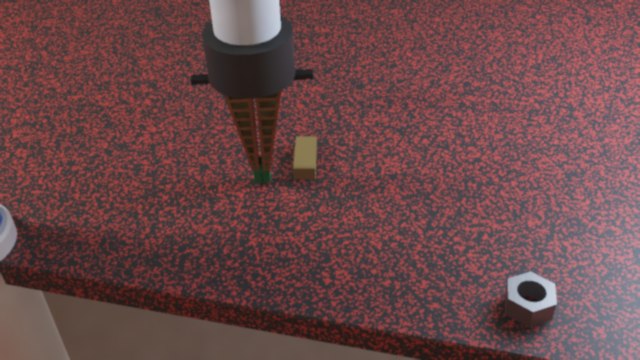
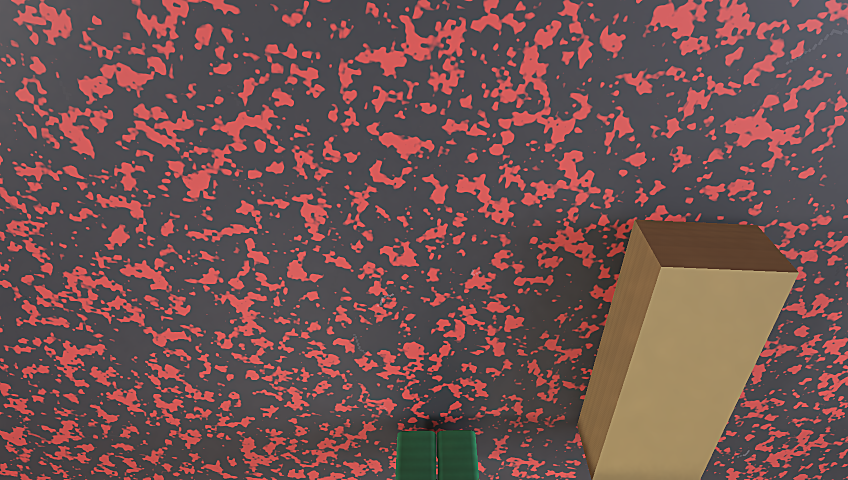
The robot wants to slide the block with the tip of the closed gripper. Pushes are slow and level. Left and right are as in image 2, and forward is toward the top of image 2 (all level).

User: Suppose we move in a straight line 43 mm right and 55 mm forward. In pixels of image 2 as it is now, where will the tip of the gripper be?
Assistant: (682, 244)

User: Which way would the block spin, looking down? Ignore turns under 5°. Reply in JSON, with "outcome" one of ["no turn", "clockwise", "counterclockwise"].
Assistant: {"outcome": "clockwise"}

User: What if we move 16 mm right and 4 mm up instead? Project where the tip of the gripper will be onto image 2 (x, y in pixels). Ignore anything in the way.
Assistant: (508, 465)
